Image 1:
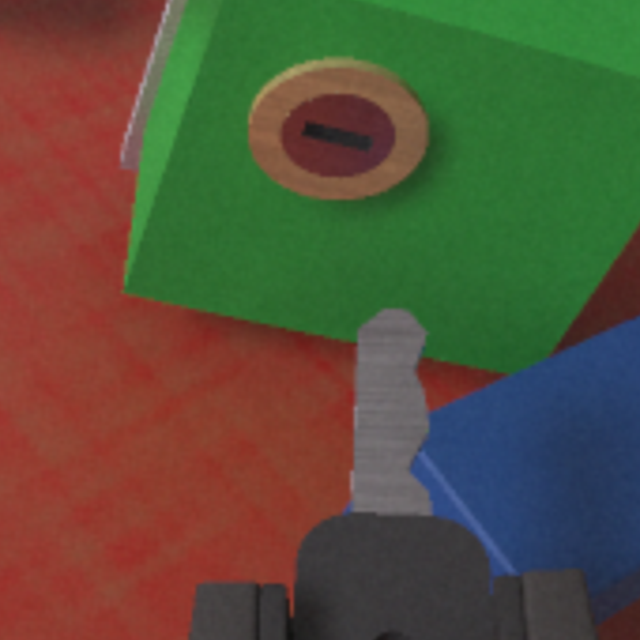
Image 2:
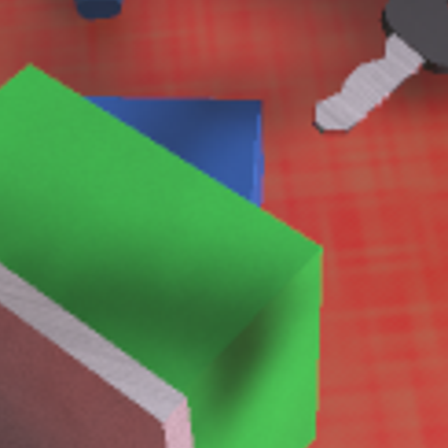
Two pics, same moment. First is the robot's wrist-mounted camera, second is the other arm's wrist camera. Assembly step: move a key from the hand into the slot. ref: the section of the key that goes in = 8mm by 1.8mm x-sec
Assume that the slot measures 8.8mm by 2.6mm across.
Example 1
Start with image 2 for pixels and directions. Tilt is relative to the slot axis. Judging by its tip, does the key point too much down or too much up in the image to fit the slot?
up

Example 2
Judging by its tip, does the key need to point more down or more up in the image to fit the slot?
down

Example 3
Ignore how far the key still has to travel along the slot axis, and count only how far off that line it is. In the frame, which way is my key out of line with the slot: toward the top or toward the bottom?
top

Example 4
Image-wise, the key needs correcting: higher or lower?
Lower
